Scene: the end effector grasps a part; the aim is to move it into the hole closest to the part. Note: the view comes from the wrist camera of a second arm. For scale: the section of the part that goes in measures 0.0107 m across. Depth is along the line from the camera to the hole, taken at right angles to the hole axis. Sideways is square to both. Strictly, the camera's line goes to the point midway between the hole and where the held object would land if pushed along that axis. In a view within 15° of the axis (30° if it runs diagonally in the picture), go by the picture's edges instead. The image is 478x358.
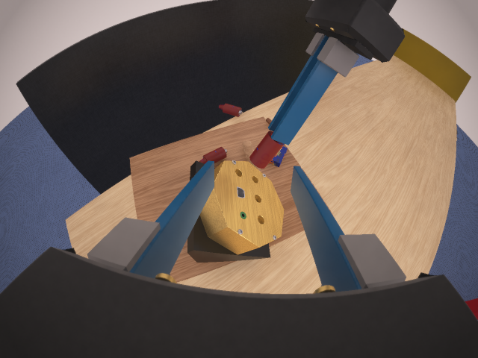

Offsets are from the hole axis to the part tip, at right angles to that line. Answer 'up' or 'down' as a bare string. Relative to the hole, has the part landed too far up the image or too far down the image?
down
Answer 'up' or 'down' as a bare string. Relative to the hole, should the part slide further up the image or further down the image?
up
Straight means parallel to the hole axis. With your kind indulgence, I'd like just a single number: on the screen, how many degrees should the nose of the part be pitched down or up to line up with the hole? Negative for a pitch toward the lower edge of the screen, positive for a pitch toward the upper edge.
+13°
